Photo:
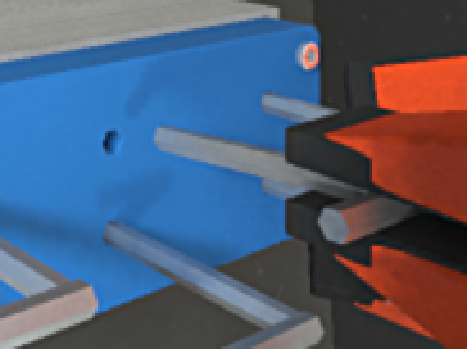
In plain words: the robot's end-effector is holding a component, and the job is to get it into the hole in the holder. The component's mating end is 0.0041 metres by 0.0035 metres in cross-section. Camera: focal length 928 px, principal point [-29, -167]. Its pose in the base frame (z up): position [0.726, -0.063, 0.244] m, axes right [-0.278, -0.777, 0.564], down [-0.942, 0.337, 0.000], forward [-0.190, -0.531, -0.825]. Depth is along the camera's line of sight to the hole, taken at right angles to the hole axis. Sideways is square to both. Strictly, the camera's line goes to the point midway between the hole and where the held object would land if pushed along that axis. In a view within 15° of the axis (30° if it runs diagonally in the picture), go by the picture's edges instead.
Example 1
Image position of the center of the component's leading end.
[161, 136]
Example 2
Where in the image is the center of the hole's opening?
[112, 141]
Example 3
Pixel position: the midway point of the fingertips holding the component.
[326, 165]
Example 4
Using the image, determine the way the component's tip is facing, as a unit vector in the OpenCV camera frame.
[-0.55, 0.09, 0.83]
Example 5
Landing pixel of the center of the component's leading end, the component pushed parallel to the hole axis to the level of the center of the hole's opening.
[119, 121]
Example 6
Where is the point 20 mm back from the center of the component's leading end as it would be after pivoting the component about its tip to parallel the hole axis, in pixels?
[264, 174]
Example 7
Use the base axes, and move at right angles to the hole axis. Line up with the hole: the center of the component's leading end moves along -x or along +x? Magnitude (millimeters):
2.5 mm -x
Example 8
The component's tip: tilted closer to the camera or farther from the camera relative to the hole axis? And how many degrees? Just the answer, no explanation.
3 degrees farther
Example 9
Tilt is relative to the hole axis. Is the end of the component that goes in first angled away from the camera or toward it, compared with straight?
away
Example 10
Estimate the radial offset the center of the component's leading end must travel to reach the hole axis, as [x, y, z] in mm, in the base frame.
[-2.5, 2.5, 0.0]
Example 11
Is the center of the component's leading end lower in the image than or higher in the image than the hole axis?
higher
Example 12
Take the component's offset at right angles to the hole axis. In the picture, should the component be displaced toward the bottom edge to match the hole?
Yes
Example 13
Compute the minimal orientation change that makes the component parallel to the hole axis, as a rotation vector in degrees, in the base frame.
[-1, -5, 0]
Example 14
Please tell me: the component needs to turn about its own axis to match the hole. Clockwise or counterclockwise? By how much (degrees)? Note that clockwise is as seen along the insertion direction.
Hard to tell from this view: probably between 28 degrees clockwise and 6 degrees counterclockwise. I'd look again from closer, or from another side.
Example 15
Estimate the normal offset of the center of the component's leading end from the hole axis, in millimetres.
3.5
